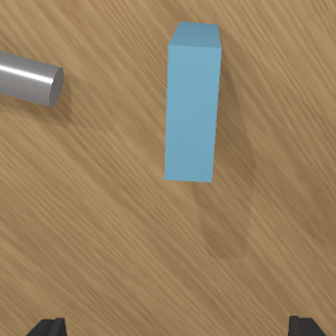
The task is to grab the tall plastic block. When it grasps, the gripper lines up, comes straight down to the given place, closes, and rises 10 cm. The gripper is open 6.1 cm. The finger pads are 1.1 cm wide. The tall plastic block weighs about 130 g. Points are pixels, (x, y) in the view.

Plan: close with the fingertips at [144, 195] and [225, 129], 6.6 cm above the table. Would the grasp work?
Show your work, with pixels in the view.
Way in: clear.
The fingers overlap it by 2.3 cm from their tips.
They meet a corner or a slope.
That's too steep for friction to hold.
Answer: No.
